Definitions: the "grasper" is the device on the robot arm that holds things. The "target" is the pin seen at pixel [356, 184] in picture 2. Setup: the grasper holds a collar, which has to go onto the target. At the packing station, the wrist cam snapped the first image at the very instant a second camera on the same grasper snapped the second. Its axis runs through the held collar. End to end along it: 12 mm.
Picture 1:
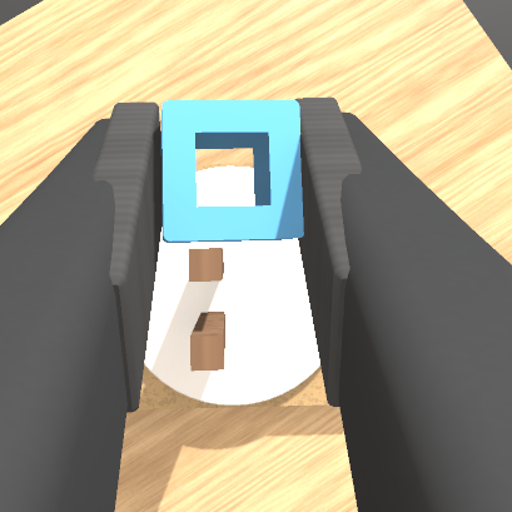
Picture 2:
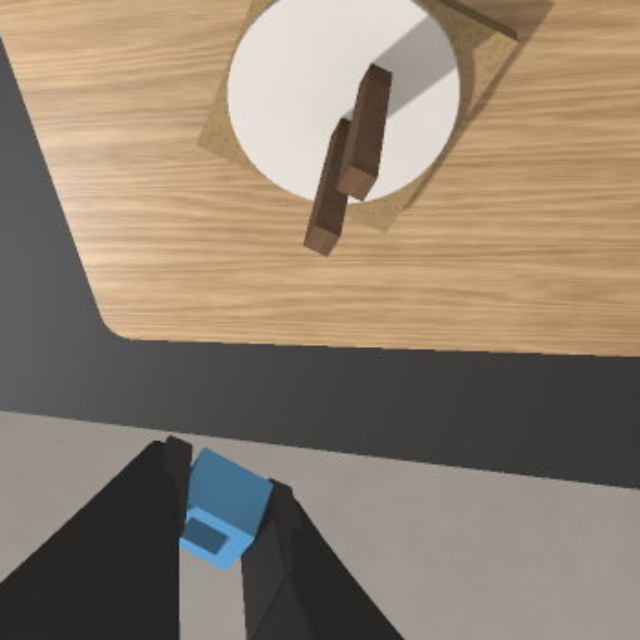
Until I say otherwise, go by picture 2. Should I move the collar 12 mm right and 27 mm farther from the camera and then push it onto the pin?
Not yet. That move goes the wrong way. Tilt the collar's rear end 5.8 degrees right, pivoting on its leading end. Move the collar 12 mm right and 27 mm closer to the camera. Then slide it straight on.
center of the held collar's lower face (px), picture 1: (222, 180)
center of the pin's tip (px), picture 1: (207, 353)
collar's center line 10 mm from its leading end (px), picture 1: (231, 170)
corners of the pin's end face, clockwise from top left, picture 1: (190, 336), (223, 335), (224, 370), (190, 370)
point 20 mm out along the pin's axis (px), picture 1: (203, 369)
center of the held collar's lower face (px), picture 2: (225, 483)
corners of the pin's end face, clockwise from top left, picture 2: (350, 165), (377, 178), (362, 202), (336, 189)
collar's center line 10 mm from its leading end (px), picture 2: (207, 527)
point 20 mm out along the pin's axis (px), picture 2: (347, 233)
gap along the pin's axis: 68 mm
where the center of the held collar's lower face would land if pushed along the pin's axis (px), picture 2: (286, 265)
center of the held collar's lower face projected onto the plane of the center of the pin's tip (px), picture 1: (225, 211)
